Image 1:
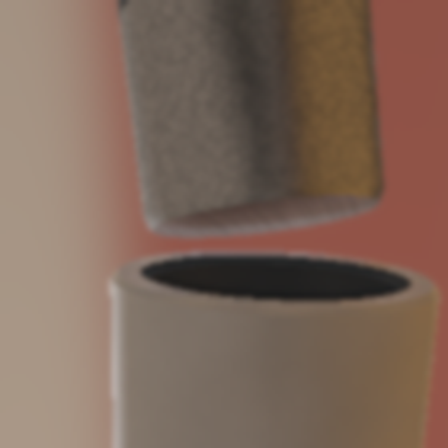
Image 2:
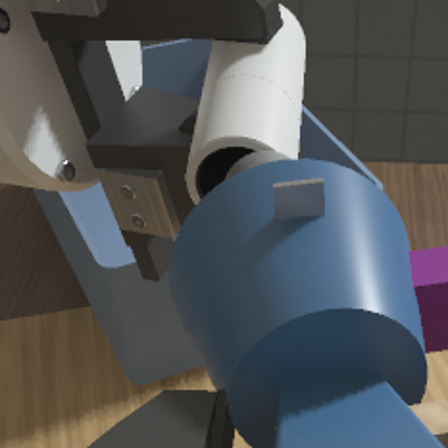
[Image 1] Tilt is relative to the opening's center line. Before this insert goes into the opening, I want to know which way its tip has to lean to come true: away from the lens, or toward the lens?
Away from the lens
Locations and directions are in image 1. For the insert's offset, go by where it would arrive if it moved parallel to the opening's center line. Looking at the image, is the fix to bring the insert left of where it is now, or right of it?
The fix is to bring it right.
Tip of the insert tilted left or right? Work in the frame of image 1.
Right
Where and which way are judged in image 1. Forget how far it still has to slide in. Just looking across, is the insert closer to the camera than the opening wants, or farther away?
farther away
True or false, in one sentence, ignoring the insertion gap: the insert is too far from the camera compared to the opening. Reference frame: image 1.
True, it is too far from the camera.
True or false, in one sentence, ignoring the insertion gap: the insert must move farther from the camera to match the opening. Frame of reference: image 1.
False, it must not move farther from the camera.
